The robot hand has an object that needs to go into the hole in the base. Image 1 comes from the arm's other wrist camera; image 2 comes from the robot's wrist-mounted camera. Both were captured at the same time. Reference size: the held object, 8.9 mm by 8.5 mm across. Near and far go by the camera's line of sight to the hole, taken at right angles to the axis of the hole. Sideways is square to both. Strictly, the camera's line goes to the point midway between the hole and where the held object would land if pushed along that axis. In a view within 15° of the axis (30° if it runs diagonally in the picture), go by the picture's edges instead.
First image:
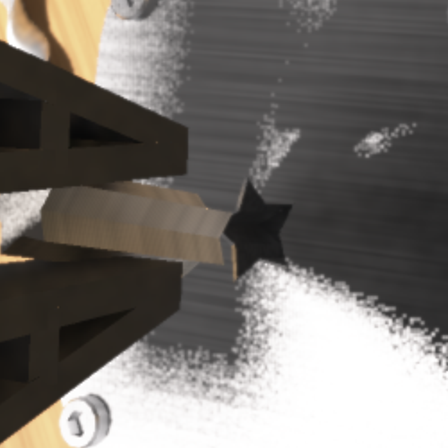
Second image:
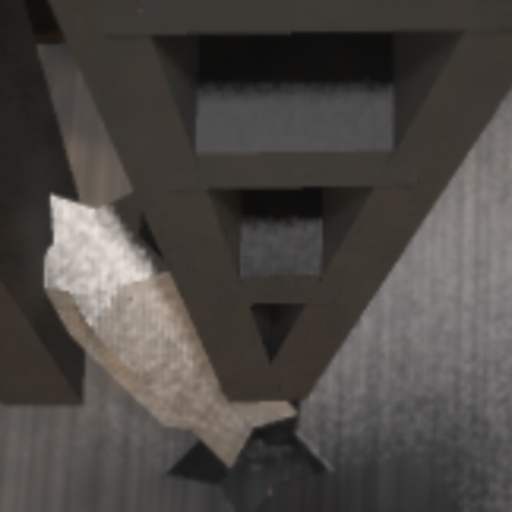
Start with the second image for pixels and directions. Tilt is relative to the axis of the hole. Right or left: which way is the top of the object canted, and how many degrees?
Left, 7 degrees
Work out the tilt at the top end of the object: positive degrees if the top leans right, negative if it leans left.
-7°
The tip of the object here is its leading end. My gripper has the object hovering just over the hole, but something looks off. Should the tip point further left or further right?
Further left.
